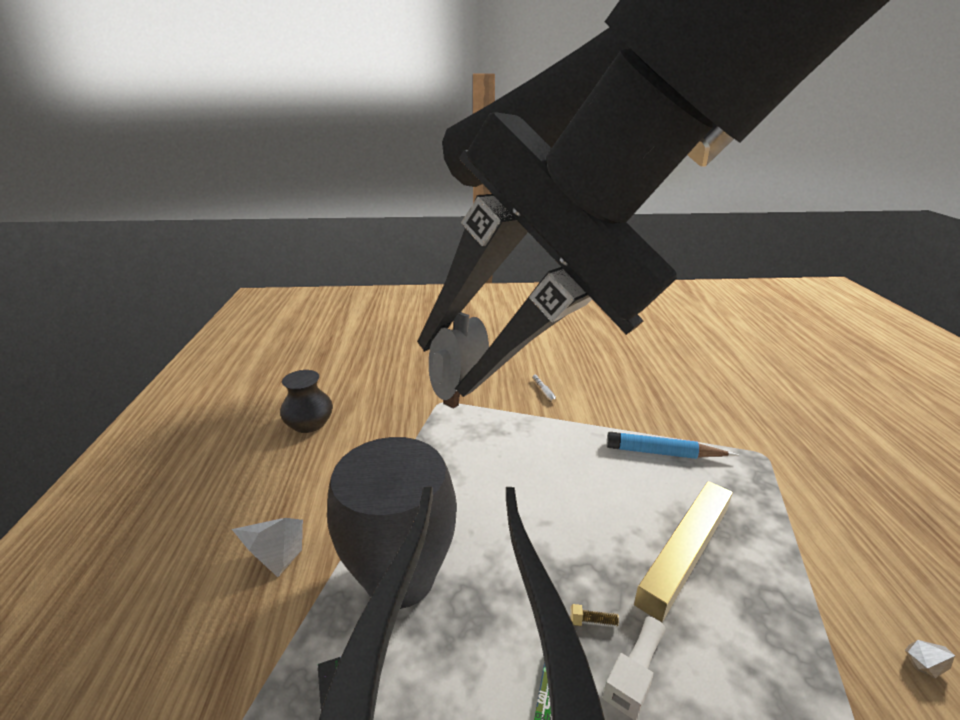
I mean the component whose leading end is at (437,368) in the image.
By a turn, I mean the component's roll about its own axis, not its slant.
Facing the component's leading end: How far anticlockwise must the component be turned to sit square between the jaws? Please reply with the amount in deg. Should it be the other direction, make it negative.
-31

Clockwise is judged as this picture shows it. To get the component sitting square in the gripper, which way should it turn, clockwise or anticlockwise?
Clockwise
